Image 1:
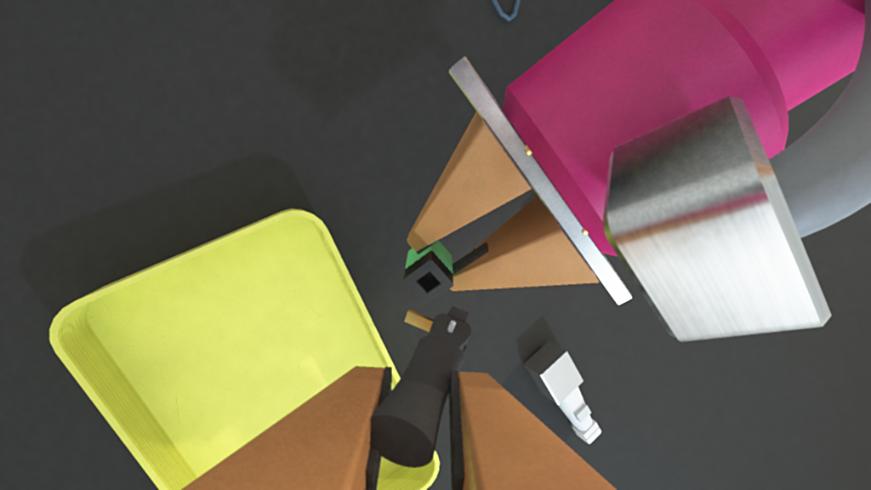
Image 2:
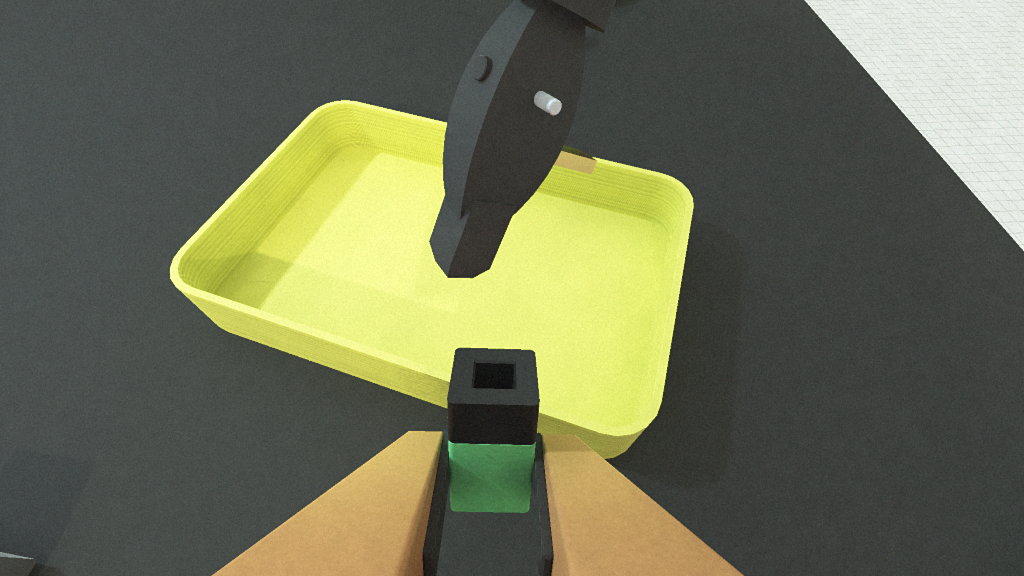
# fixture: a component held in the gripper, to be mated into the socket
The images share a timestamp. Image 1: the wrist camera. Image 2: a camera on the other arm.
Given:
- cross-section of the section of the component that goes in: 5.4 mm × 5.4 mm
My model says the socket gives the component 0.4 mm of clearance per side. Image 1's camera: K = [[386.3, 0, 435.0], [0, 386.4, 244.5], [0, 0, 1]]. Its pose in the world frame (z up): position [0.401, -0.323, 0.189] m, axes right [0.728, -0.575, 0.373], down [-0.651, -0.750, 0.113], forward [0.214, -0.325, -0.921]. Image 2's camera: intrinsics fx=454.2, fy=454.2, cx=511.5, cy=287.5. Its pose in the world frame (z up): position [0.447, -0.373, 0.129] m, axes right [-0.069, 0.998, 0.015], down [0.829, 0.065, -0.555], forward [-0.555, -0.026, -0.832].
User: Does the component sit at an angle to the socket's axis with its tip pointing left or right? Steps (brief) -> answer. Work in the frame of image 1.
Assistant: Tip at (458, 315)
50 mm back along its center line: (416, 402)
If it were straight, that would be at (470, 469)
The difference has a component of 53.3 px left
At about 5.53 px/mm, that's 53.3 / 5.53 = 9.6 mm
Its rear end leans asin(9.6 / 50) = 11° that way, so its tip points right
Answer: Right

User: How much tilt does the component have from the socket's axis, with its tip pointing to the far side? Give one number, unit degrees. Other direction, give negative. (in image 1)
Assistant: 16

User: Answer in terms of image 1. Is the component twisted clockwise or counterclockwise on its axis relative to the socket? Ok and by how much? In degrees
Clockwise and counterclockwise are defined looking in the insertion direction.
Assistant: 33 degrees counterclockwise

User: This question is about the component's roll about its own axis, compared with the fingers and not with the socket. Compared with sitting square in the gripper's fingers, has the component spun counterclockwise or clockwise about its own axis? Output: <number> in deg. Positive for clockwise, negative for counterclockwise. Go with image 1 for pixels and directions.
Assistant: 16

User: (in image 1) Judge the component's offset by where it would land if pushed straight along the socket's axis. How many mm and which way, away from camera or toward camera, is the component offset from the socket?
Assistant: 1.1 mm toward the camera.

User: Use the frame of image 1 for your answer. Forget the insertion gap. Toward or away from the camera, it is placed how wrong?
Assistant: Too much toward the camera
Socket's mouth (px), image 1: (428, 282)
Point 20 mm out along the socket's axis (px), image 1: (426, 314)
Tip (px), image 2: (454, 269)
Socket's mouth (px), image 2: (494, 374)
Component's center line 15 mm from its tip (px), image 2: (501, 145)
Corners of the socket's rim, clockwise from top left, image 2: (475, 361), (513, 362), (514, 387), (473, 386)
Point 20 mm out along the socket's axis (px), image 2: (498, 256)
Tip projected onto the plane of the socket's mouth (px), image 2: (456, 411)
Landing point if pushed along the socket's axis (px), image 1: (455, 279)

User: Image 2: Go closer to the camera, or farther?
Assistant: Farther.

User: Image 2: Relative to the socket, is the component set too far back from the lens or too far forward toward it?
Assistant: Too far forward toward the lens, 8.1 mm.

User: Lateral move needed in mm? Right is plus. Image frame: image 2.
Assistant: 5.5 mm
